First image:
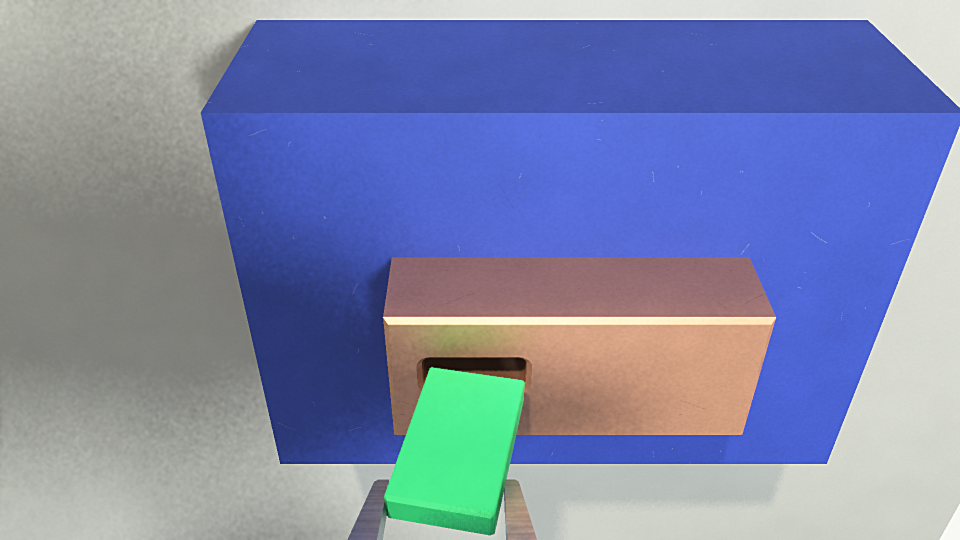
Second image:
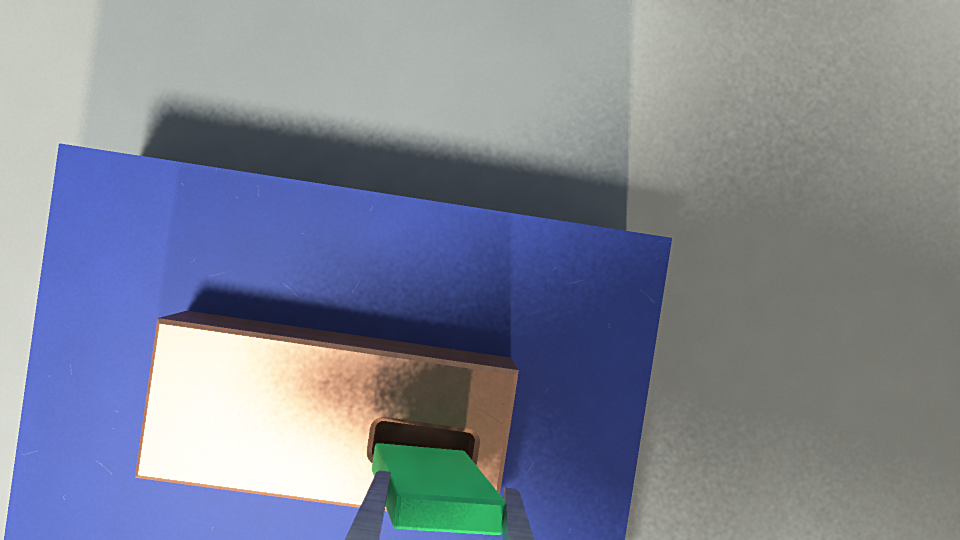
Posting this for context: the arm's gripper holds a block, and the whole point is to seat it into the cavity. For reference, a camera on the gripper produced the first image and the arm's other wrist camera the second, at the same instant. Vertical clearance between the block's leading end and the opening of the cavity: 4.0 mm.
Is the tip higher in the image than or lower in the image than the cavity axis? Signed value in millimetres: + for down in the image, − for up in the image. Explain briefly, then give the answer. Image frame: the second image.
Tip at (418,460), cavity at (423,447)
Gap along the axis ≈ 4.0 mm
Pushed straight in, it lands at (419,455)
Its miss has a component of 8.6 px down in the image
Scale that way ≈ 4.5 px/mm
Offset = 8.6 / 4.5 = 1.9 mm
Answer: 1.9
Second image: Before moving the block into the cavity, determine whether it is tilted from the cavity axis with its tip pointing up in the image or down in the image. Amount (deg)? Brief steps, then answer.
Tip at (418,460)
30 mm back along its center line: (446,507)
If it were straight, that would be at (414,504)
The difference has a component of 4.8 px down in the image
At about 5.51 px/mm, that's 4.8 / 5.51 = 0.9 mm
Its back end leans asin(0.9 / 30) = 2° that way, so its tip points up in the image
Answer: up, 2 degrees
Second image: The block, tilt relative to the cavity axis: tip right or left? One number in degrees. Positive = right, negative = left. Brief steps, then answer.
Tip at (418,460)
30 mm back along its center line: (446,507)
If it were straight, that would be at (414,504)
The difference has a component of 32.7 px right
At about 5.57 px/mm, that's 32.7 / 5.57 = 5.9 mm
Its back end leans asin(5.9 / 30) = 11° that way, so its tip points left
Answer: -11
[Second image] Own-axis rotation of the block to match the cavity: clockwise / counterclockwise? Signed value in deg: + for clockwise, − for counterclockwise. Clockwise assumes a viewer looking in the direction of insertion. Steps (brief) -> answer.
Across its tip, its midline runs from (376,457) to (460,464)
Matched to the cavity, that would run from (376,457) to (460,464)
So it's rolled about 0°
Answer: 0
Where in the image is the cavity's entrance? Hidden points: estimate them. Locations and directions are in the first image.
(474,375)
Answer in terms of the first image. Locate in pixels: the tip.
(477,382)
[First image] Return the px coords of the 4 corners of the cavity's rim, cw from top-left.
(421,360), (527,360), (525,390), (422,390)
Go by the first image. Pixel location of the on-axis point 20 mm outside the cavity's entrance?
(473,448)
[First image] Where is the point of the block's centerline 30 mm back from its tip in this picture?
(443,499)
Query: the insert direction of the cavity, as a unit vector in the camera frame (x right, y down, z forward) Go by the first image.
[0.00, -0.60, 0.80]
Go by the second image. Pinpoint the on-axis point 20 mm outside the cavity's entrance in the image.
(421,472)
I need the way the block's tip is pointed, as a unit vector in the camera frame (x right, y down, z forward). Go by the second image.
[-0.24, -0.06, 0.97]
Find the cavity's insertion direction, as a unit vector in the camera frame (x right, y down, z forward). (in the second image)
[-0.05, -0.03, 1.00]
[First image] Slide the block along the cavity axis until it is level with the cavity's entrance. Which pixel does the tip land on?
(477,368)
